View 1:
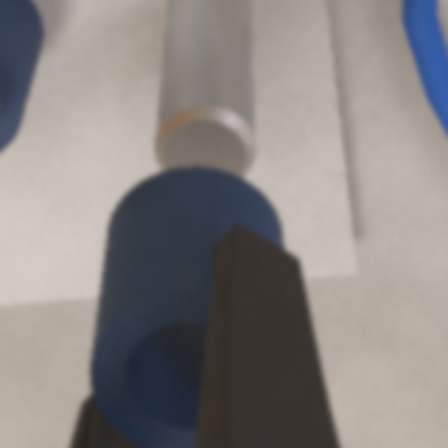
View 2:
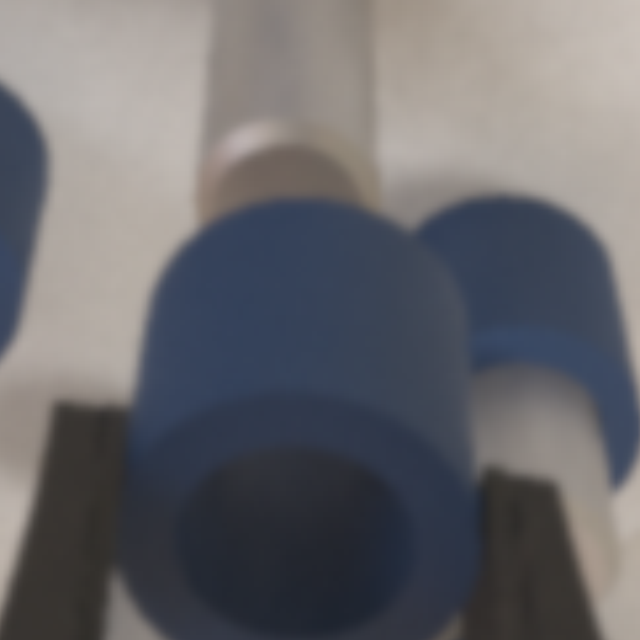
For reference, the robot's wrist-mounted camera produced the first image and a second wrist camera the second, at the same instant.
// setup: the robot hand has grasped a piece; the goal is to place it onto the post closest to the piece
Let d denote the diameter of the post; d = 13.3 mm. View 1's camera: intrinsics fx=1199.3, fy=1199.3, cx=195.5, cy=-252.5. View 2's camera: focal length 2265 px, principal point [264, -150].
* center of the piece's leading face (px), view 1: [195, 239]
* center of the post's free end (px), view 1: [204, 155]
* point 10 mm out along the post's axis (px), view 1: [203, 208]
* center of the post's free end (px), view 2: [287, 210]
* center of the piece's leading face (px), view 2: [305, 333]
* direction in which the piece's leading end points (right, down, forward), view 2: [0.05, -0.40, 0.92]
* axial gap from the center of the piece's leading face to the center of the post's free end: 14.1 mm
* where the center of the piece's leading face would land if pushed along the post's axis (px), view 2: [307, 214]
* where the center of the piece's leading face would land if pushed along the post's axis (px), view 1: [198, 162]
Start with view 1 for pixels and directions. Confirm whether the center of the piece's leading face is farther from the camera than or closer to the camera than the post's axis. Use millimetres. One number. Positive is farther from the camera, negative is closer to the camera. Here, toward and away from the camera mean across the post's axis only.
1.2
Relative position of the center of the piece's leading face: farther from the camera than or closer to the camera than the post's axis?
farther
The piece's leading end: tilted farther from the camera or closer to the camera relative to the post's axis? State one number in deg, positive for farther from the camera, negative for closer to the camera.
1
